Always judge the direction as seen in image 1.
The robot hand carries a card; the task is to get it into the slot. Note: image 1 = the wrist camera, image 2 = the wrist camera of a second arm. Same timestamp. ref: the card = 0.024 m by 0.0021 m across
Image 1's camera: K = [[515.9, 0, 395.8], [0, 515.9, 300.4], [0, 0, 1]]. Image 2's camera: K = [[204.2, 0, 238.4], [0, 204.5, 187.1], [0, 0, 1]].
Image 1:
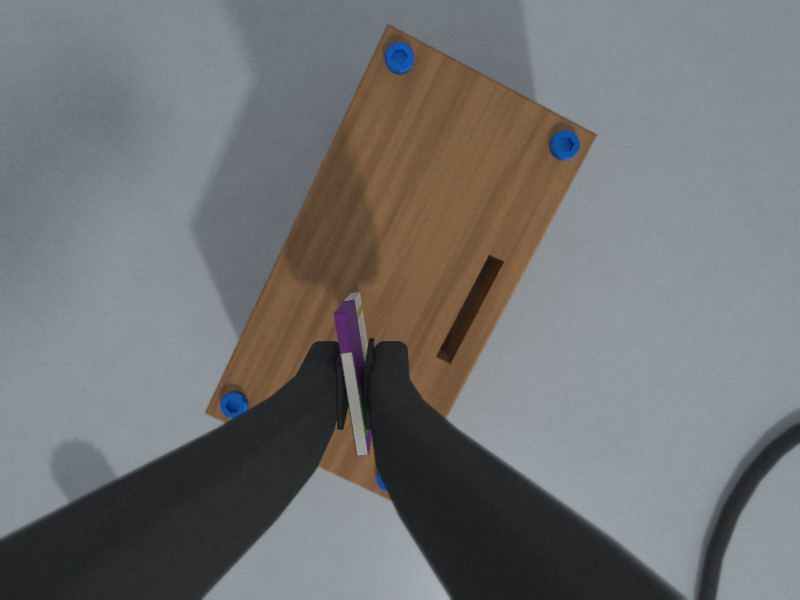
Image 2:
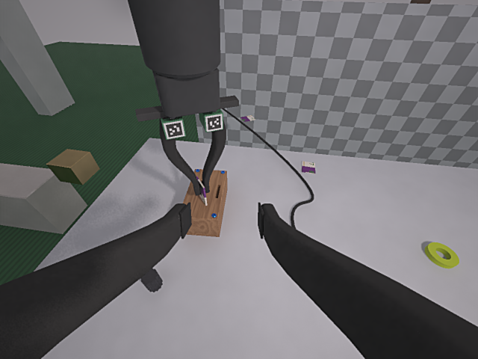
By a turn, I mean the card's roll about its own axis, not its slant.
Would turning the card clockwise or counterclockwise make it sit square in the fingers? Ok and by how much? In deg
clockwise, 8°
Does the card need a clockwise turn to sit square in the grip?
yes
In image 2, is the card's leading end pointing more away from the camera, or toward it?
away
